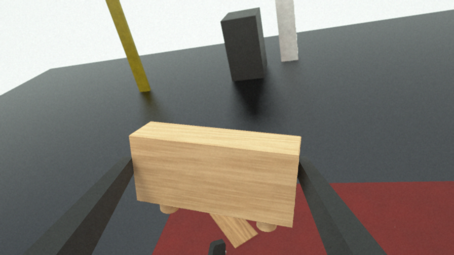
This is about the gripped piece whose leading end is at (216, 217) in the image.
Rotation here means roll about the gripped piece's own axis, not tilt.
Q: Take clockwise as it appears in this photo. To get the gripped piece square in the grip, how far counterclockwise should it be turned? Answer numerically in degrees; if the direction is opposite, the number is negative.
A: +16
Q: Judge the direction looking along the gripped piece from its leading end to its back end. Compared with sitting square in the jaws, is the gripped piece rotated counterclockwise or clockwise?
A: counterclockwise
